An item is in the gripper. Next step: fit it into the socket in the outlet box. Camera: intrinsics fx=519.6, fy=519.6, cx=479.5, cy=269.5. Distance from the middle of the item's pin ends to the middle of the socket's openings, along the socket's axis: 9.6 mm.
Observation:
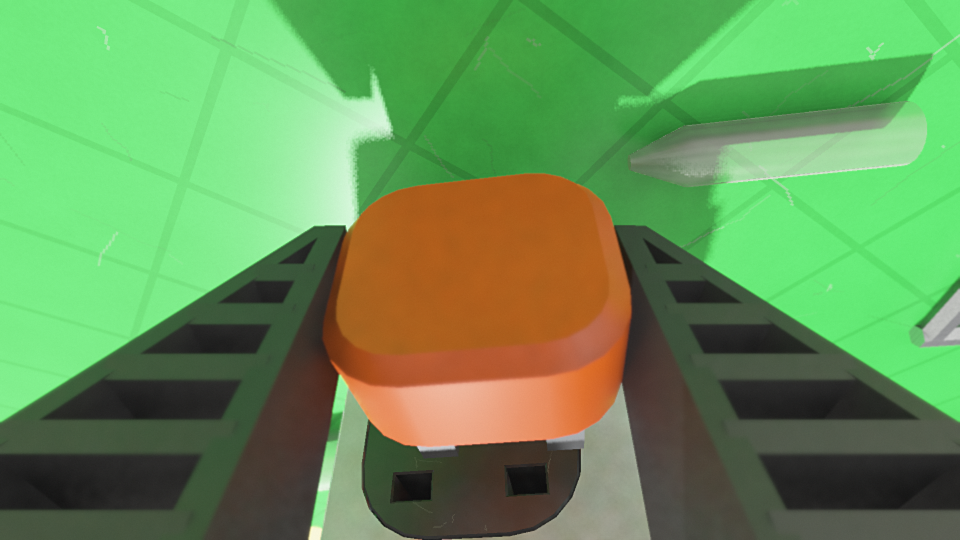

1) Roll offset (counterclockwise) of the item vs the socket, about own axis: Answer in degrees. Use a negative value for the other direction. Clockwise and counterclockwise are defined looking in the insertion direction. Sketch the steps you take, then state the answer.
Across its leading end, its midline runs from (428, 400) to (575, 390)
Matched to the socket, that would run from (428, 400) to (575, 390)
So it's rolled about 0°
Answer: 0
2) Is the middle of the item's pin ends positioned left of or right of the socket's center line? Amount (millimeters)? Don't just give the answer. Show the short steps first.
Leading end at (500, 395), socket at (469, 435)
Gap along the axis ≈ 9.6 mm
Pushed straight in, it lands at (506, 418)
Its miss has a component of 40.4 px right
Scale that way ≈ 4.93 px/mm
Offset = 40.4 / 4.93 = 8.2 mm
Answer: Right, 8.2 mm
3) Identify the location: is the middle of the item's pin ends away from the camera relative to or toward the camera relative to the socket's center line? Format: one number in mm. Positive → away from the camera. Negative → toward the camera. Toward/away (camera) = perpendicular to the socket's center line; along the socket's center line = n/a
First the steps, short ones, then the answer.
Leading end at (500, 395), socket at (469, 435)
Gap along the axis ≈ 9.6 mm
Pushed straight in, it lands at (506, 418)
Its miss has a component of 4.6 px away from the camera
Scale that way ≈ 4.59 px/mm
Offset = 4.6 / 4.59 = 1.0 mm
Answer: 1.0
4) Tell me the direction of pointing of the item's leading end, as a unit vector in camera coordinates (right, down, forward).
[0.13, 0.66, 0.74]
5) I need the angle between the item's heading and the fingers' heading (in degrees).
84°
